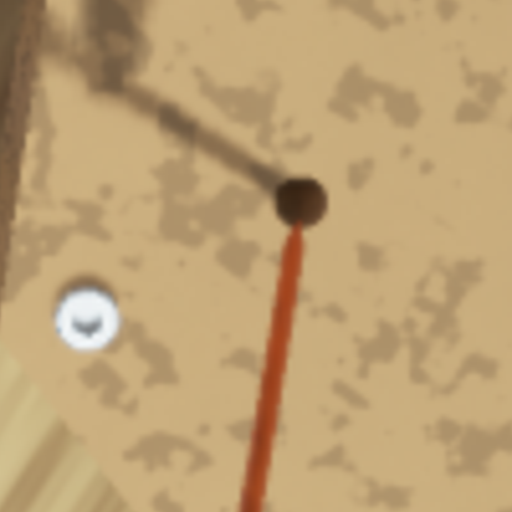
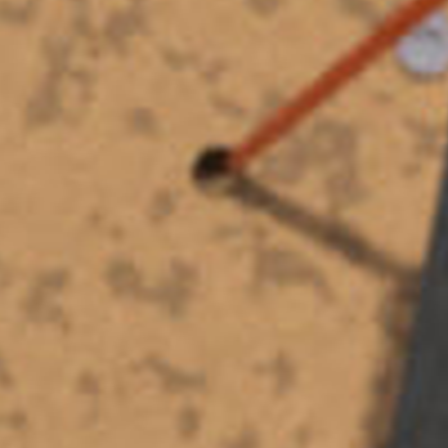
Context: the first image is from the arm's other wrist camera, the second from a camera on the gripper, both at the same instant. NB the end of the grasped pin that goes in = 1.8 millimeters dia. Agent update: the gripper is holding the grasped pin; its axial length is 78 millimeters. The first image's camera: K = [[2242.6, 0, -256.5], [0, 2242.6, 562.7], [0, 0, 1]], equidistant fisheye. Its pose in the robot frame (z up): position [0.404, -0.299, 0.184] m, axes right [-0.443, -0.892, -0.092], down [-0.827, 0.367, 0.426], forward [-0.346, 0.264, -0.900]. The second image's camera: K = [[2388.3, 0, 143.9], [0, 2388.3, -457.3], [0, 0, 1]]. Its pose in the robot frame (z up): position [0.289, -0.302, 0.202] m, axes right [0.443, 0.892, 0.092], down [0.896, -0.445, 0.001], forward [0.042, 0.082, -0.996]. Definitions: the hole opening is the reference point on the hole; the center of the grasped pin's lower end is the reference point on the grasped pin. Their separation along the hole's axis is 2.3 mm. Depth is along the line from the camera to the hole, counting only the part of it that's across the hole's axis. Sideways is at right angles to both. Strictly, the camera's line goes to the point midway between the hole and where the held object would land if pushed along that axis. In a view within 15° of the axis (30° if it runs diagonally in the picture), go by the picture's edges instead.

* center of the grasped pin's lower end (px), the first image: x=297, y=222
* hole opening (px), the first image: x=300, y=202
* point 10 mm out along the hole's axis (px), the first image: x=318, y=237
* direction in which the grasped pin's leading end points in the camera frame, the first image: [0.27, -0.78, 0.56]
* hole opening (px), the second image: x=218, y=172
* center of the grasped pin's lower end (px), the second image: x=228, y=166
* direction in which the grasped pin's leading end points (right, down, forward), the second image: [-0.27, 0.47, 0.84]
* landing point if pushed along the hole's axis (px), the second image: x=224, y=159
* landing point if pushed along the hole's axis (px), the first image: x=294, y=214
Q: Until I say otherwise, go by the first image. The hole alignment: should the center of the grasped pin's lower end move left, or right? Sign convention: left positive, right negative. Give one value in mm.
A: -1.0
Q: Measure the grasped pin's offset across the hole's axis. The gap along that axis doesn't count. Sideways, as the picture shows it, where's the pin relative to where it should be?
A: Too far left
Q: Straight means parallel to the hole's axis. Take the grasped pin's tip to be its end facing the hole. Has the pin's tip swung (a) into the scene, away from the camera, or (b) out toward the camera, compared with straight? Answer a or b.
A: b
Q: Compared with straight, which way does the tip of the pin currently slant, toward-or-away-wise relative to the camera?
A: Toward the camera
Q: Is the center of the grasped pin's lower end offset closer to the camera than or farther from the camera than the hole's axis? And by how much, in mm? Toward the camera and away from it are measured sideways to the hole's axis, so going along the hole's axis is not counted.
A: 0.7 mm farther
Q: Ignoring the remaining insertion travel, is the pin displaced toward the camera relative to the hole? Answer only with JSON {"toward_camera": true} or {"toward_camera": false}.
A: {"toward_camera": false}
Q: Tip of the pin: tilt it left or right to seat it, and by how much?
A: Left by 23.7°
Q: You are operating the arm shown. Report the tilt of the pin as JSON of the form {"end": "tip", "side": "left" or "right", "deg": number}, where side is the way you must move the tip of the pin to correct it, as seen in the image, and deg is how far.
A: {"end": "tip", "side": "left", "deg": 23.7}
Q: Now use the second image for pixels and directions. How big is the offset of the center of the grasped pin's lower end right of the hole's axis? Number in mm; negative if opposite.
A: 0.9
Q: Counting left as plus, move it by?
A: 0.9 mm
